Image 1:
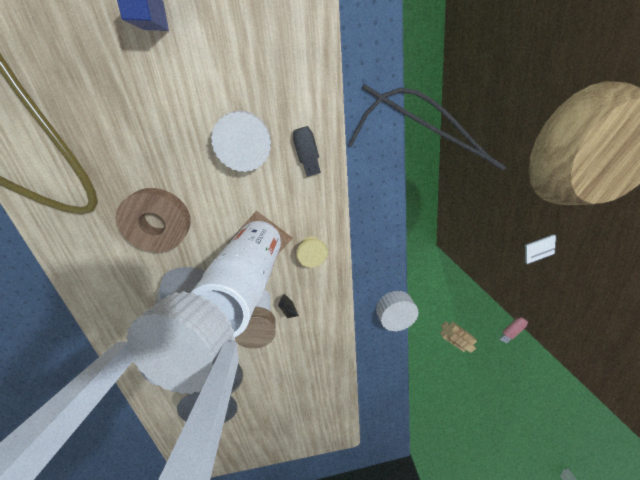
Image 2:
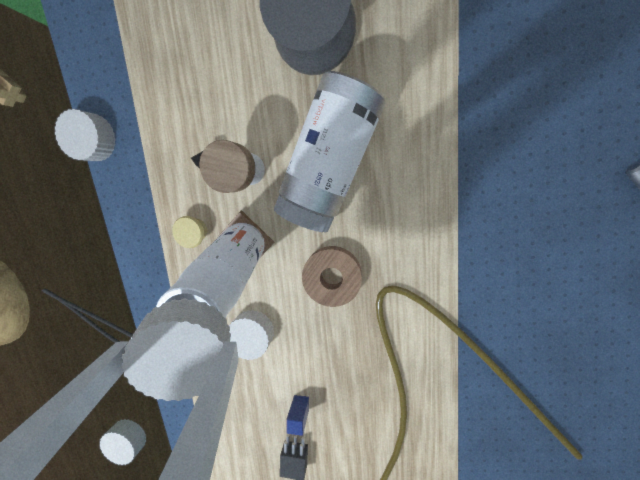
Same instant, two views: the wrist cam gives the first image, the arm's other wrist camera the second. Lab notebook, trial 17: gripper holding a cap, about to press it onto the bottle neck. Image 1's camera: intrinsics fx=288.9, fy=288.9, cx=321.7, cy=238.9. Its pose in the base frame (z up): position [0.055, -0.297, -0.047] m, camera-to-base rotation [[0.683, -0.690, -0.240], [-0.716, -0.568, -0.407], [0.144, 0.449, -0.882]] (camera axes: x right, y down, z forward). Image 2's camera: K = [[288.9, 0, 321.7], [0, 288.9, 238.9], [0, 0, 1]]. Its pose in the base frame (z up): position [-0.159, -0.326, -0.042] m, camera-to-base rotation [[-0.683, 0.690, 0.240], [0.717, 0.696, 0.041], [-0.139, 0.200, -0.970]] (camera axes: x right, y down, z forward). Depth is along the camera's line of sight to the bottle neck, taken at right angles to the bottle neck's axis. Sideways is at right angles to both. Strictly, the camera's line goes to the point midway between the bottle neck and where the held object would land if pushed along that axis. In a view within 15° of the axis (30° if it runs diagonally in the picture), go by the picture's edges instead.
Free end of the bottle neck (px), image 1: [216, 314]
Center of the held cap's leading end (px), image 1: [195, 329]
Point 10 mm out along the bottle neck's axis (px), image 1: [209, 325]
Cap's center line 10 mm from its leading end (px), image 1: [181, 343]
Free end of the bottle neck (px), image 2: [188, 317]
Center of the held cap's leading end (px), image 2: [186, 336]
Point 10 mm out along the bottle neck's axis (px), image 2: [179, 329]
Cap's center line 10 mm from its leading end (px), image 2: [181, 350]
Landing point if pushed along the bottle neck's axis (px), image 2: [198, 318]
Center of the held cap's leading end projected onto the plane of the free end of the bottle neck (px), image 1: [206, 312]
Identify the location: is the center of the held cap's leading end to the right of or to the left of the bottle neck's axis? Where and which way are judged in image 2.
Right
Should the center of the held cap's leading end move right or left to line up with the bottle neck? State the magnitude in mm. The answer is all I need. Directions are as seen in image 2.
4.6 mm left
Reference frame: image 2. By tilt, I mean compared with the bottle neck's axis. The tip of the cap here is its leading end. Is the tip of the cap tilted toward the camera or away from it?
away
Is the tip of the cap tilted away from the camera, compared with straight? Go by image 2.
Yes
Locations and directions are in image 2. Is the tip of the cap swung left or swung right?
It's swung left.
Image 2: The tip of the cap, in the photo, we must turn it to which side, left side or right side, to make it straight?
right
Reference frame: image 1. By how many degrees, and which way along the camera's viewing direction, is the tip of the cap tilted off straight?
7° toward the camera
